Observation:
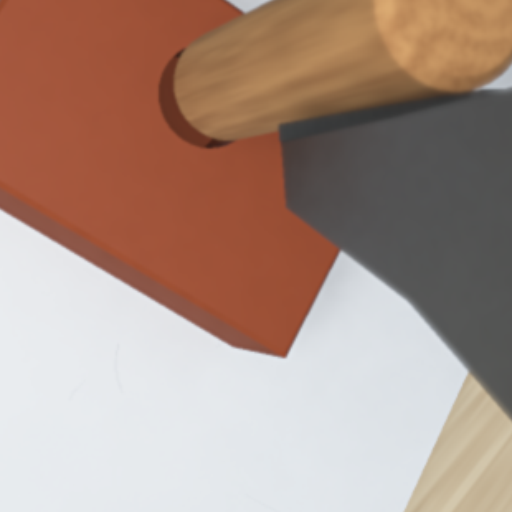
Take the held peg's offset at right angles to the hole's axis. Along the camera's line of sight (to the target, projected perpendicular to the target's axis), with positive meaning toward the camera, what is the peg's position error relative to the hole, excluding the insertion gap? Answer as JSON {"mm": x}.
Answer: {"mm": 1}
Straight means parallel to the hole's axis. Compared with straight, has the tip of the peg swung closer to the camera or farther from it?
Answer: farther
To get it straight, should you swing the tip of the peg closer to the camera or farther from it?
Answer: closer
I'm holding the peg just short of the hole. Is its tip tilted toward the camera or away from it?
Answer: Away from the camera.
